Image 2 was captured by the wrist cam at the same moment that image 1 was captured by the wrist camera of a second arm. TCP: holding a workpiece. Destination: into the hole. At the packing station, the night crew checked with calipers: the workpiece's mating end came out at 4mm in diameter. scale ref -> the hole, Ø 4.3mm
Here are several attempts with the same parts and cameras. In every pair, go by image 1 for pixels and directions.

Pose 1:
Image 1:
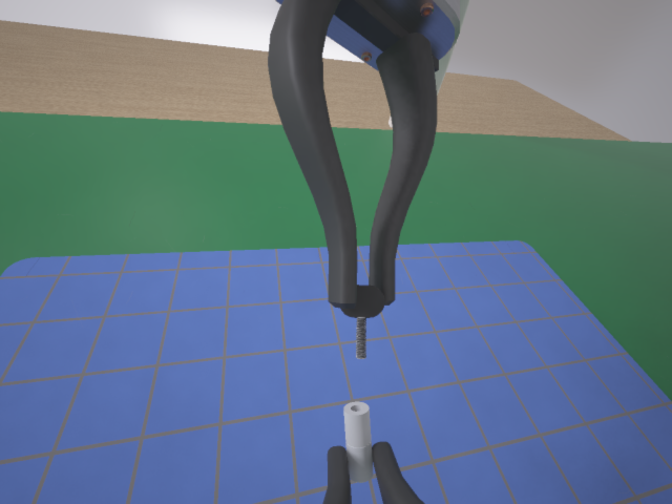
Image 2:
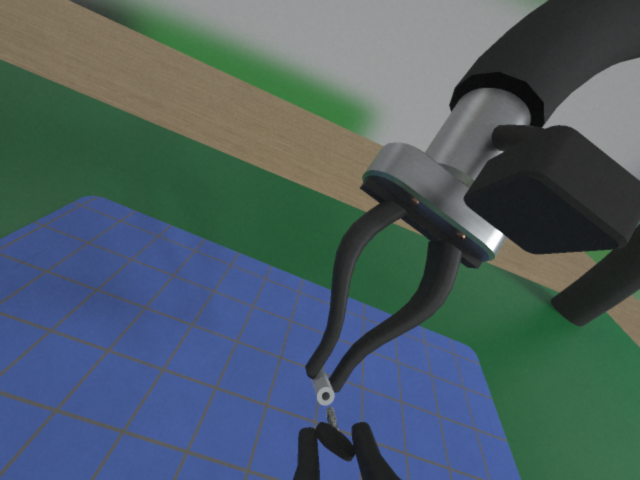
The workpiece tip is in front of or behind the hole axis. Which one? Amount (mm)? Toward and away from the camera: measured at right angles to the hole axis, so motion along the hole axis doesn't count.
1.1 mm in front
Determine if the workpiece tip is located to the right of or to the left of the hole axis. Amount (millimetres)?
2.9 mm right
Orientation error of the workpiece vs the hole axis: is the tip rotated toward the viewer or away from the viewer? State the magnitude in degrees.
4° toward

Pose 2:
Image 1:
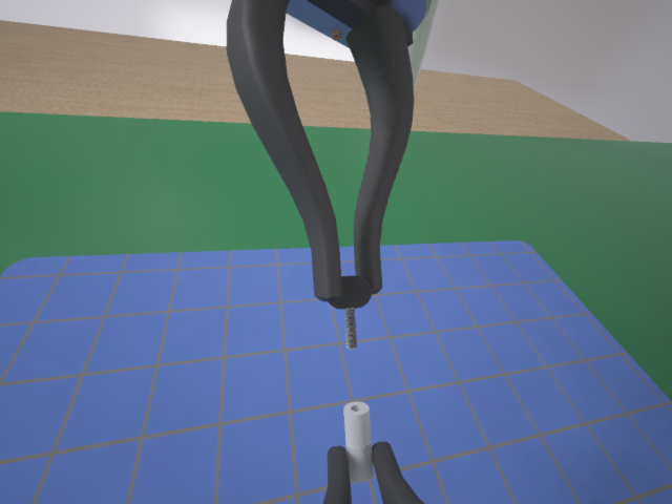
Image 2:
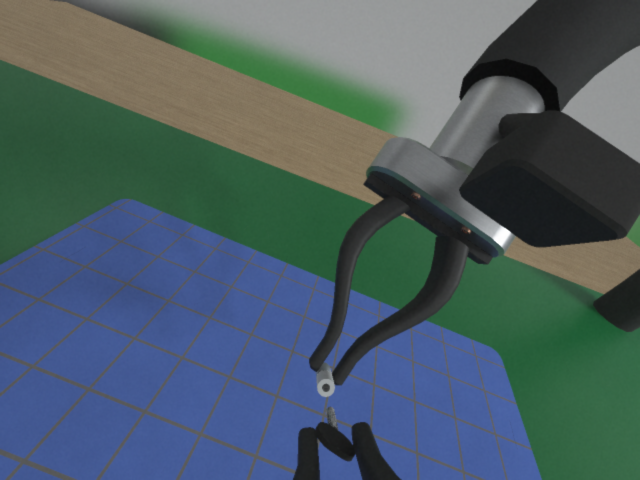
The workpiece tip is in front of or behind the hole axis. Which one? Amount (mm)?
0.0 mm
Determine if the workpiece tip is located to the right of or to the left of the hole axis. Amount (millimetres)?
0.0 mm
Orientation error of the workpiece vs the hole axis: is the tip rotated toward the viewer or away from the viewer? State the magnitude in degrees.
0°

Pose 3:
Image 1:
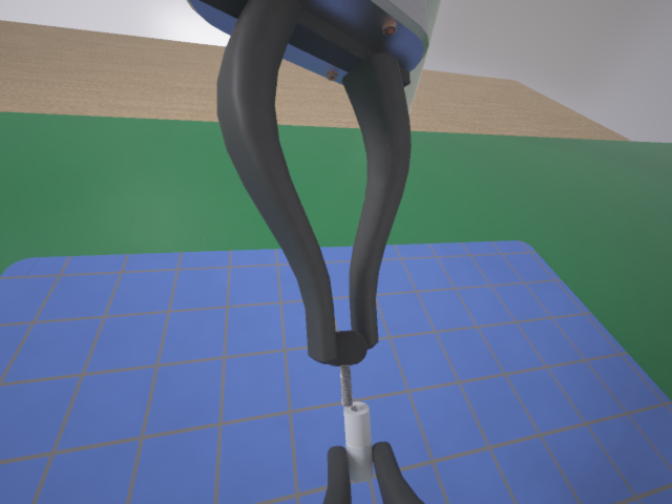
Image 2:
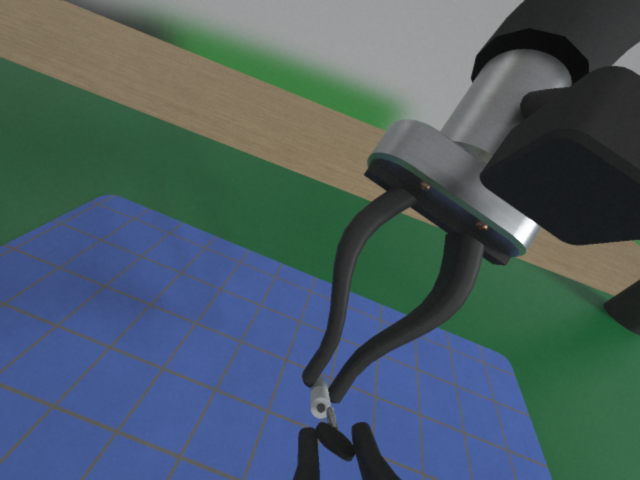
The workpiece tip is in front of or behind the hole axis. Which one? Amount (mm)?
2.5 mm in front
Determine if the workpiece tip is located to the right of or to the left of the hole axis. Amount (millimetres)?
3.2 mm left
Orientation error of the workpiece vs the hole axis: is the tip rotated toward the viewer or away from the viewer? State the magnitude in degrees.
0°
